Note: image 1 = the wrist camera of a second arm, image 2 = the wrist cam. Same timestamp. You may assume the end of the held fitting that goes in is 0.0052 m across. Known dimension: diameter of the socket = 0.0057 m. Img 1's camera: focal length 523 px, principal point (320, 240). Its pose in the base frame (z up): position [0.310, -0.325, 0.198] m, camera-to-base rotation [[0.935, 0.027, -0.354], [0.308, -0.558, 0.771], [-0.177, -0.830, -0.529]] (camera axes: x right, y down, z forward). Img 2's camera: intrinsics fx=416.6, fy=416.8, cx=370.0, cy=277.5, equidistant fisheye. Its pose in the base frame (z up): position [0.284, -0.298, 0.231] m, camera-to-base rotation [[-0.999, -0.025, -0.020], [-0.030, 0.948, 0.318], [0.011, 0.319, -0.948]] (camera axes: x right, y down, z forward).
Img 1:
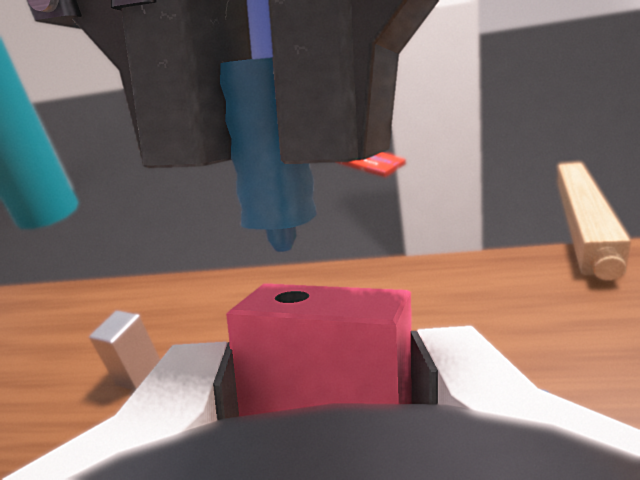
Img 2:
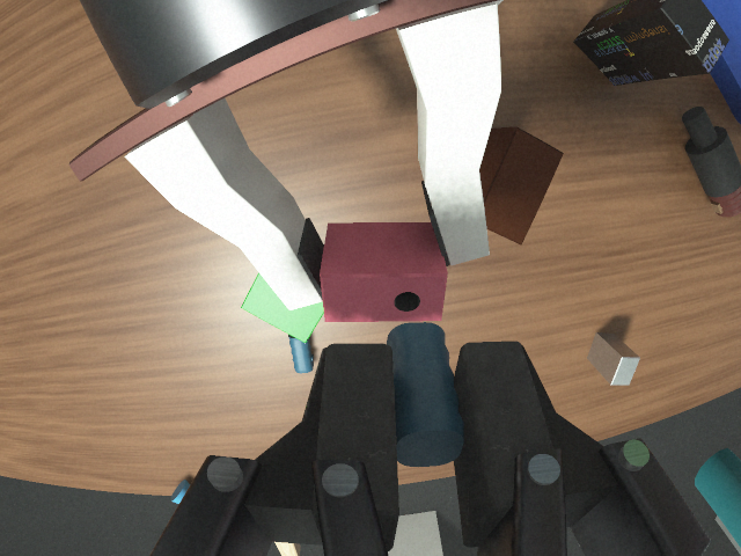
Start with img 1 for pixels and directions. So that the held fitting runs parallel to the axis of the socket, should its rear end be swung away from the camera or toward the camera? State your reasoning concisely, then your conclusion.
If it were straight, the held fitting would be seen about 76° from end-on
It's seen about 72° from end-on
Its rear end leans 76 - 72 = 4° toward the camera, so its leading end points away from the camera
Answer: Away
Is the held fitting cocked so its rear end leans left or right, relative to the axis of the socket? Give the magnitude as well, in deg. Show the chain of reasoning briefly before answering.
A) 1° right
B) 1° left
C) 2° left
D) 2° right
Leading end at (283, 249)
30 mm back along its center line: (260, 61)
If it were straight, that would be at (268, 61)
The difference has a component of 7.4 px left
At about 6.56 px/mm, that's 7.4 / 6.56 = 1.1 mm
Its rear end leans asin(1.1 / 30) = 2° that way, so its leading end points right
Answer: C
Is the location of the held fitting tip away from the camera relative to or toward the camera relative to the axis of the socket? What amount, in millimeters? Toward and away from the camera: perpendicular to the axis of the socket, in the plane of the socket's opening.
Away, 0.1 mm
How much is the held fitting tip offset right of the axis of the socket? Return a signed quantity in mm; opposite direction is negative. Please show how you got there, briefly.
Leading end at (283, 249), socket at (292, 296)
Gap along the axis ≈ 8.6 mm
Pushed straight in, it lands at (287, 297)
Its miss has a component of 4.7 px left
Scale that way ≈ 5.83 px/mm
Offset = 4.7 / 5.83 = 0.8 mm
Answer: -0.8
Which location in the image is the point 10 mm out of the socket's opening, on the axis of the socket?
(287, 240)
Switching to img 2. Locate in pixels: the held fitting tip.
(413, 327)
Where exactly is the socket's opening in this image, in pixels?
(407, 301)
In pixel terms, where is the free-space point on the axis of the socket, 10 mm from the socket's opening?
(410, 333)
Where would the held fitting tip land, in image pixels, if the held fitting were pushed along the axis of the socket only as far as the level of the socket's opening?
(410, 301)
